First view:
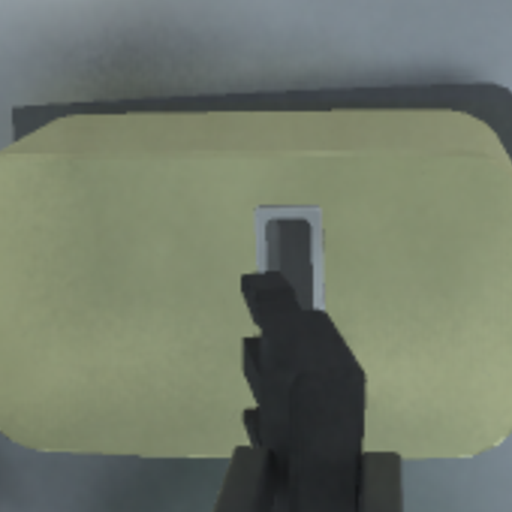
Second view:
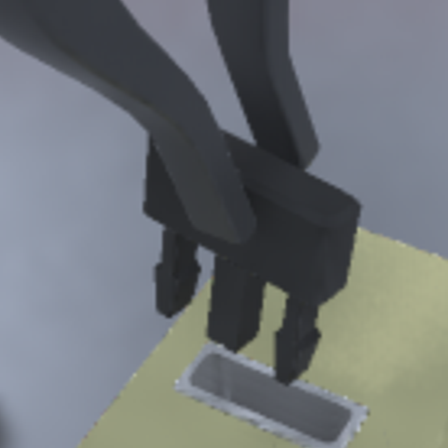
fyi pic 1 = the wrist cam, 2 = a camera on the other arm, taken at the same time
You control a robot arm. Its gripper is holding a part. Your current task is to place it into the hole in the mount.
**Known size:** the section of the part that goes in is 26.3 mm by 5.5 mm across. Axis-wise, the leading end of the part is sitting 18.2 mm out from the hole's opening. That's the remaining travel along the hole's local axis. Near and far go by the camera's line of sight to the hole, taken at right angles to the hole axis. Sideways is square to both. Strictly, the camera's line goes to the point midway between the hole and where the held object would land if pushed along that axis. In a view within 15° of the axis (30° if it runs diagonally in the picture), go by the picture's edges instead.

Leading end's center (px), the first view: (261, 350)
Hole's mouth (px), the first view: (291, 305)
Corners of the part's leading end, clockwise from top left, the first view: (240, 274), (281, 270), (280, 419), (242, 424)
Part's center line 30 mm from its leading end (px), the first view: (326, 484)
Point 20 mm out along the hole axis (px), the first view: (277, 358)
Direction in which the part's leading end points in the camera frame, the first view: [-0.38, -0.37, 0.85]
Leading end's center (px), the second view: (231, 339)
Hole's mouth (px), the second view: (269, 396)
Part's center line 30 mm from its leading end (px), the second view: (254, 166)
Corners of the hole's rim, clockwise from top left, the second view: (209, 350), (355, 411), (332, 446), (184, 382)
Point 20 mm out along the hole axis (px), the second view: (240, 320)
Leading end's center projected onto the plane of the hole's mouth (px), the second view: (258, 407)
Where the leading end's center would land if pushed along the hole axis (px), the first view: (275, 303)

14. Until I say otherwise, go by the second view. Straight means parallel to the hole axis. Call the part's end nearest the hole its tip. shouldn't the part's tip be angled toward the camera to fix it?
no

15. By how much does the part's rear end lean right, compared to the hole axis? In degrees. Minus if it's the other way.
21

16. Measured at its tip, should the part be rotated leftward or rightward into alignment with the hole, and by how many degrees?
Rightward, 21°

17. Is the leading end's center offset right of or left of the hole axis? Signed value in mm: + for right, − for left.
-2.1

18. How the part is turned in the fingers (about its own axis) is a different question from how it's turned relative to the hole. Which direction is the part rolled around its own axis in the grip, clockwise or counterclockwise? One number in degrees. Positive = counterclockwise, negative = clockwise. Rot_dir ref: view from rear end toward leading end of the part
-1

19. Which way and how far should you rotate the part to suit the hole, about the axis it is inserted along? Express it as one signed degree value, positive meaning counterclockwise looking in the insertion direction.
+2°

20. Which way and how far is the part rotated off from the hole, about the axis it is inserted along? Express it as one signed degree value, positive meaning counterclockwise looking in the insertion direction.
-2°
